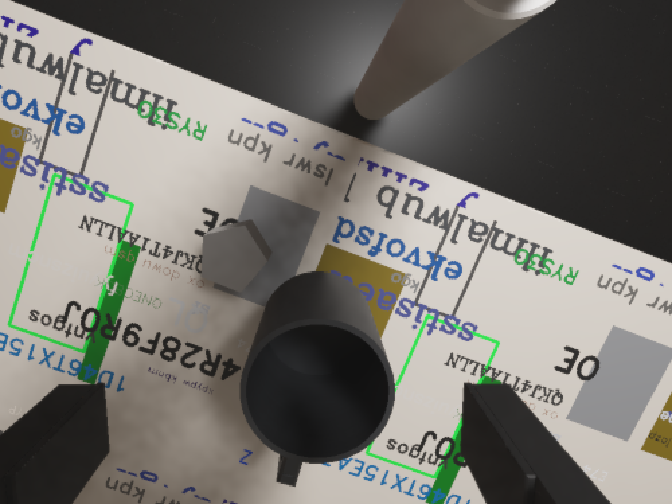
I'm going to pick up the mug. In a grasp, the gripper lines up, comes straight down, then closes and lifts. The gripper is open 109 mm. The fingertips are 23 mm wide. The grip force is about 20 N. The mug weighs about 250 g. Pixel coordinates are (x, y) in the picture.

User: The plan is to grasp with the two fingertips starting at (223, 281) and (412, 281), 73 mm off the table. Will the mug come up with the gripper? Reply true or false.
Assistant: false
